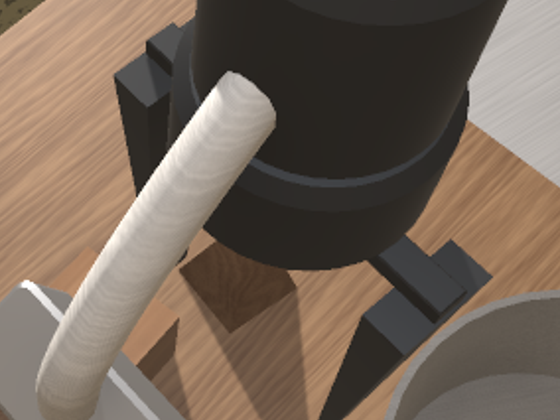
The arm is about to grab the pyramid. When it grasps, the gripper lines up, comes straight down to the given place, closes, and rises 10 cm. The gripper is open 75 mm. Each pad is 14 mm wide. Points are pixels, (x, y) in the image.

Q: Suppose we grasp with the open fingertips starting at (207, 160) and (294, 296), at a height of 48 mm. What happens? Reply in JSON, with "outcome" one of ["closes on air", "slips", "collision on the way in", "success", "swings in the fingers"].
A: {"outcome": "success"}
